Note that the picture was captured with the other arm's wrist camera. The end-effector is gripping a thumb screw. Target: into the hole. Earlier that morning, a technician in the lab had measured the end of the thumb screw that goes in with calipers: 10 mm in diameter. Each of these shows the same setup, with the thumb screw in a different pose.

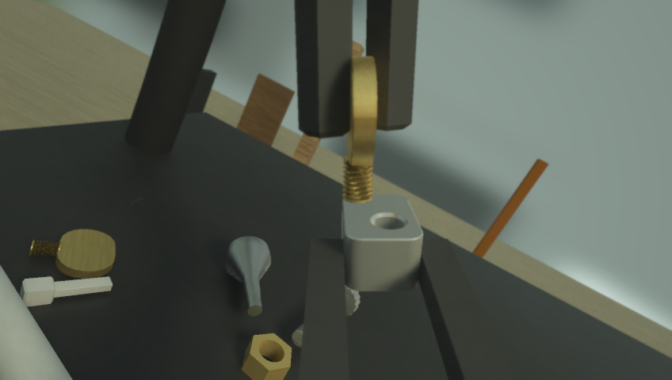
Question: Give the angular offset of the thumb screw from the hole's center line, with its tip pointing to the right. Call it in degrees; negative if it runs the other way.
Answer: +1

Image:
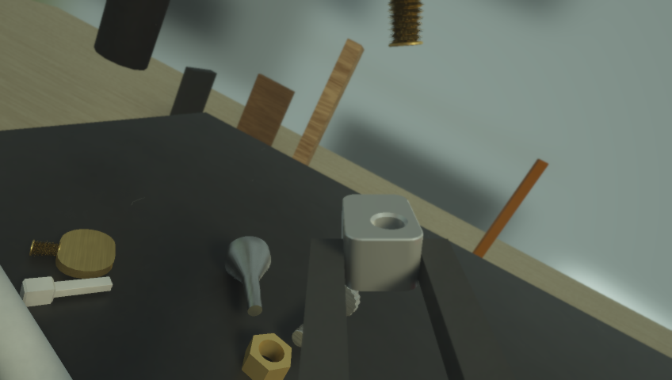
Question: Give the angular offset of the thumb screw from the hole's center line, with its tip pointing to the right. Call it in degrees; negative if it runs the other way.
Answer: +4

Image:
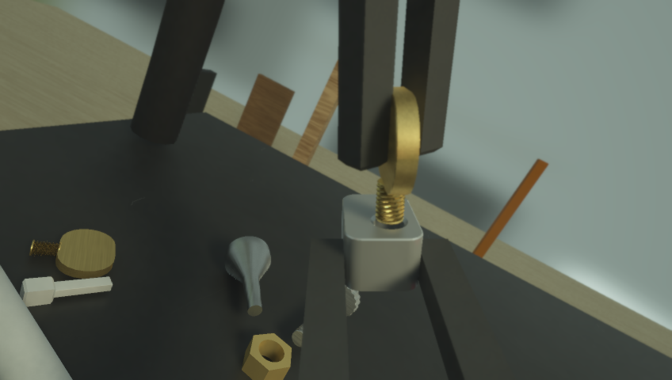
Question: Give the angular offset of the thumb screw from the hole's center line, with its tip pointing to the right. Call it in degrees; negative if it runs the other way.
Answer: 0

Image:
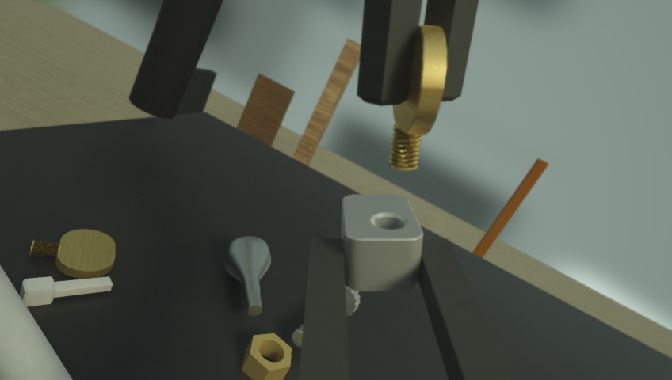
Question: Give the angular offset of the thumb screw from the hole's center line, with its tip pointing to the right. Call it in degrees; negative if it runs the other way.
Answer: -3

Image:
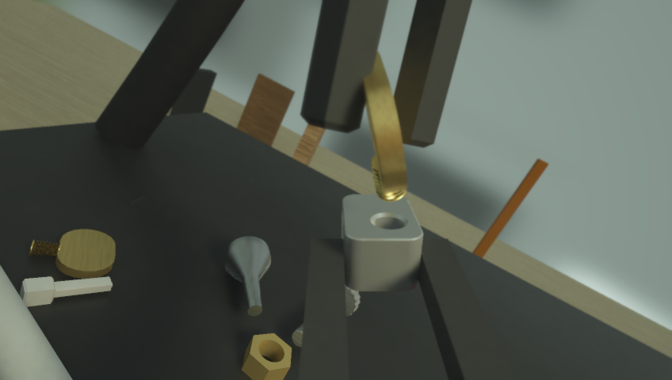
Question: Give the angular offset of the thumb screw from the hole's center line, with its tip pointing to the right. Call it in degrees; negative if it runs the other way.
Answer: +9

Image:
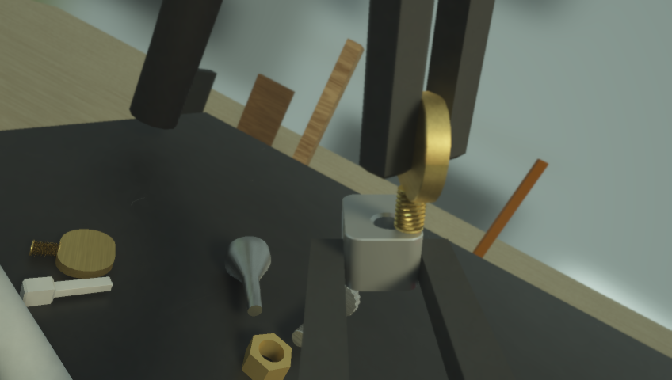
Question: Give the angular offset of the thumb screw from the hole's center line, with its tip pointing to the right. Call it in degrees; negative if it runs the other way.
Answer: -1

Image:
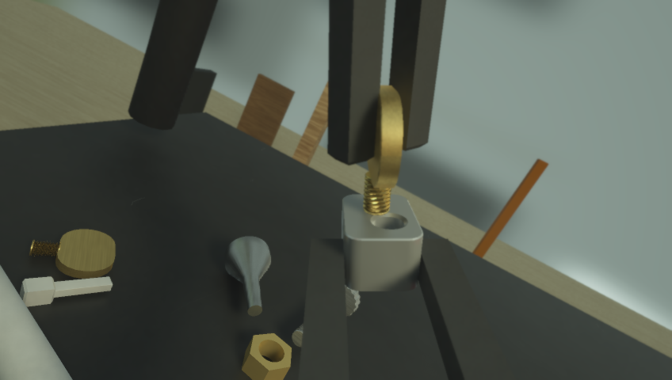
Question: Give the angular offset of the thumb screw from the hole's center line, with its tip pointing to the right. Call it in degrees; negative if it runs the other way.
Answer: -1

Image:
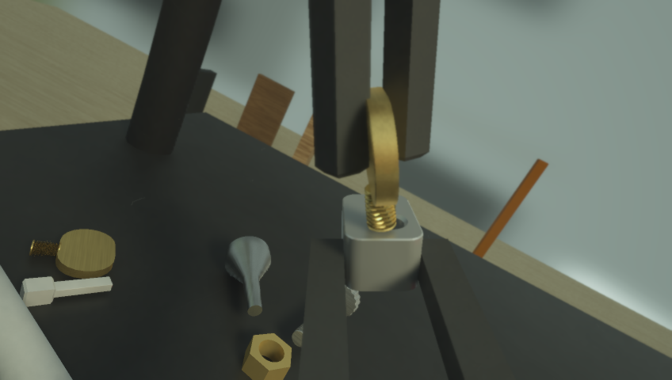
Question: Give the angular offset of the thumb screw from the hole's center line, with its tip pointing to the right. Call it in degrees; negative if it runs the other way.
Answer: +5
